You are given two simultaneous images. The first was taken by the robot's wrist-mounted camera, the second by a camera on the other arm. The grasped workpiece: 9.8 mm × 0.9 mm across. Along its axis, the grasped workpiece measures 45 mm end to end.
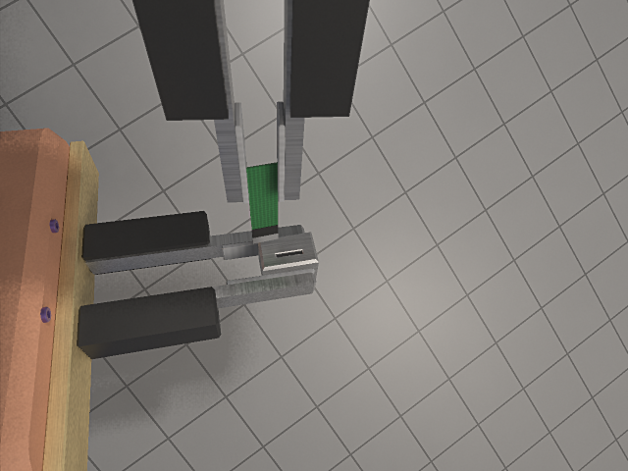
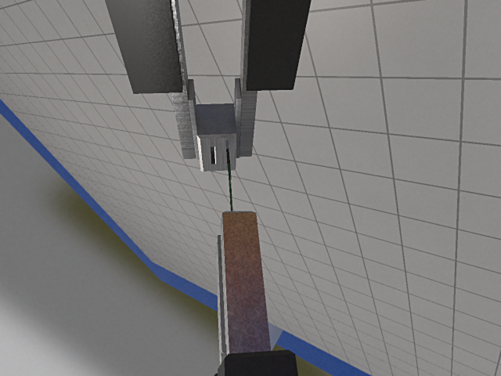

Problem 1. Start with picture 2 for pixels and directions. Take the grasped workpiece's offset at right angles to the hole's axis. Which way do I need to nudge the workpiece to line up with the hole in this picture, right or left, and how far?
Left, 5.6 mm

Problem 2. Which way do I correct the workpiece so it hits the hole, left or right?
left

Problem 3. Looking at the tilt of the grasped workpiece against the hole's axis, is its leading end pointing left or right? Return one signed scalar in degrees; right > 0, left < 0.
0

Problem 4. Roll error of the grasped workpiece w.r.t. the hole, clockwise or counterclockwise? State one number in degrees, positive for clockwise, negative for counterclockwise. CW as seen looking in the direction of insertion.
-3

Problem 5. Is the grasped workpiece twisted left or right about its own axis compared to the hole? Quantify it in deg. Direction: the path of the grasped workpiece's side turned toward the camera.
Left, 3°

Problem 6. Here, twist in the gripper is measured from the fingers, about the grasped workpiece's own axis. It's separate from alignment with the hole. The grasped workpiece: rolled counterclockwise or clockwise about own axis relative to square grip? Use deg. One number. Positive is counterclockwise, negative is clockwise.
10

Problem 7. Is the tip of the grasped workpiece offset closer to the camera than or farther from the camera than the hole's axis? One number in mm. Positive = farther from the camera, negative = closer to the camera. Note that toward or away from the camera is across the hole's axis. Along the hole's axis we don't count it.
-8.3

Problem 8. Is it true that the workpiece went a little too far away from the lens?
No

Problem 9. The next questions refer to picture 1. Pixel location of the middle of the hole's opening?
(289, 253)

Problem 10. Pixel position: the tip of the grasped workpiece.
(265, 240)

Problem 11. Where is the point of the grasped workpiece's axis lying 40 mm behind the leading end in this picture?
(262, 174)

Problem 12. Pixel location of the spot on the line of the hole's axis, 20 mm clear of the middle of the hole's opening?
(290, 226)

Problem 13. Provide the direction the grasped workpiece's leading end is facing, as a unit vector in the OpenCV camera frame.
[-0.06, 0.53, 0.84]

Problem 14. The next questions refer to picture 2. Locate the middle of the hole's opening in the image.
(212, 156)

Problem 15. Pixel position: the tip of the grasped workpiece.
(227, 148)

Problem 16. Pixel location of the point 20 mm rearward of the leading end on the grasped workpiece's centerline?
(231, 197)

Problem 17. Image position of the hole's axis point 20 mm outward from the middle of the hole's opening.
(214, 201)

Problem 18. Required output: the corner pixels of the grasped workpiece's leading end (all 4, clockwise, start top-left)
(225, 139), (228, 139), (229, 157), (227, 157)

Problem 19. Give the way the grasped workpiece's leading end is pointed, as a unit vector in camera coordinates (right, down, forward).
[-0.08, -0.83, 0.55]

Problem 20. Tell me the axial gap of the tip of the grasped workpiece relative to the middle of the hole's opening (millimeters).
3.4 mm

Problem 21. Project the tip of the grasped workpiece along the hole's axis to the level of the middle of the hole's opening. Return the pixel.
(227, 141)

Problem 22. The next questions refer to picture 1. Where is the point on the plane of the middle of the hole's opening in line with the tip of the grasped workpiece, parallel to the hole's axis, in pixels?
(265, 244)
